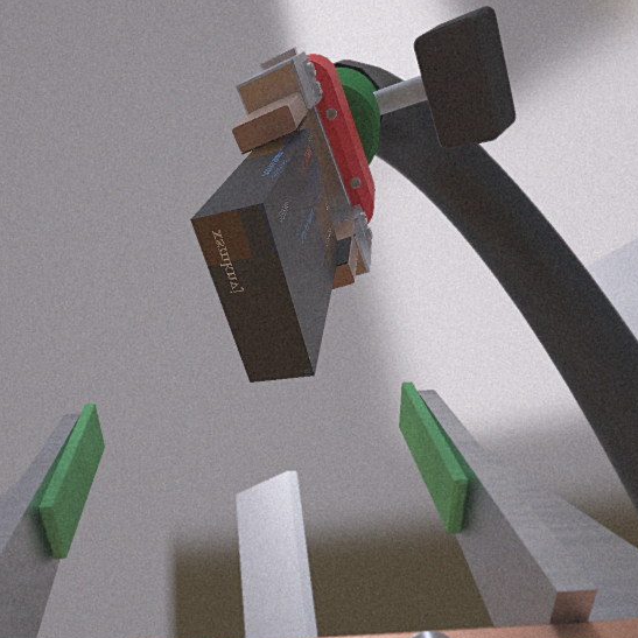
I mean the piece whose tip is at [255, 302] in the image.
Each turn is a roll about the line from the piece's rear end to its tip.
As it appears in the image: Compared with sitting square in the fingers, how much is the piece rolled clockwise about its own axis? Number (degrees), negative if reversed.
7

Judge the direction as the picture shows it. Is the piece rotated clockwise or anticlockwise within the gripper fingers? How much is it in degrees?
7 deg clockwise

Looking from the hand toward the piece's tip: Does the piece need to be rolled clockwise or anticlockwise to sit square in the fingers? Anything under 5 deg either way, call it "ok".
Clockwise

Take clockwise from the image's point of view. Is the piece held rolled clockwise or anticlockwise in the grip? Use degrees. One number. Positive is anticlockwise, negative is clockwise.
-7
